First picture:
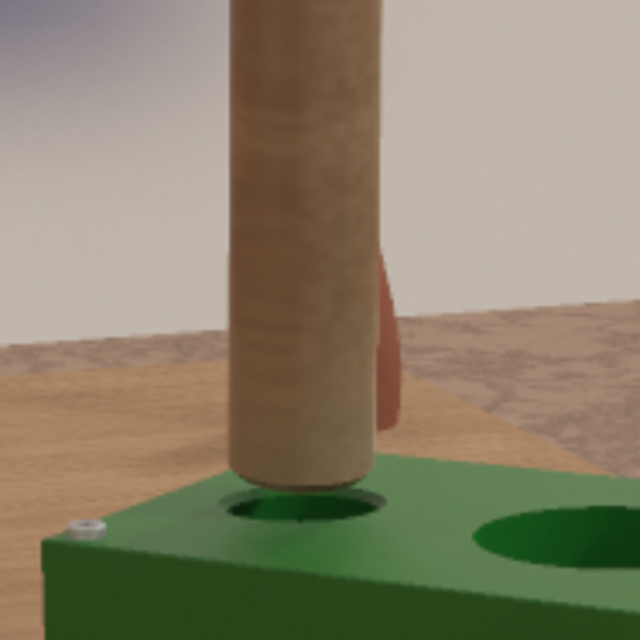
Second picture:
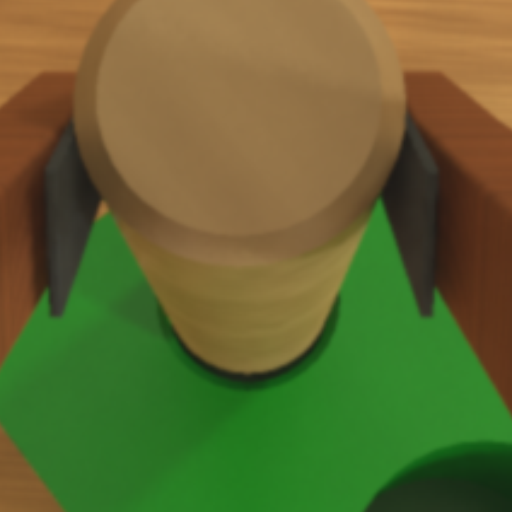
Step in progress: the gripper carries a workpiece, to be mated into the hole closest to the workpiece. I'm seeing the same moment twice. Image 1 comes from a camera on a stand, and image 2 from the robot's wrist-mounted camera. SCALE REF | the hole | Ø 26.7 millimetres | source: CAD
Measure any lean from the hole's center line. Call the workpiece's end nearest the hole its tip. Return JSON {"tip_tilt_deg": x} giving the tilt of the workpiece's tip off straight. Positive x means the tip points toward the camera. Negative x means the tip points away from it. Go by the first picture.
{"tip_tilt_deg": -6}

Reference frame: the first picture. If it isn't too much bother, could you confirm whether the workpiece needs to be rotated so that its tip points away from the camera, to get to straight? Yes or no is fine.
No

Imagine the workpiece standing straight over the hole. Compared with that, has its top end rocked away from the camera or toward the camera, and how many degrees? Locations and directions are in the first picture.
Toward the camera, 6 degrees.

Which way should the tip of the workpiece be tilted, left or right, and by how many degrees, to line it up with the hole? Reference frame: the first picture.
Right, 2 degrees
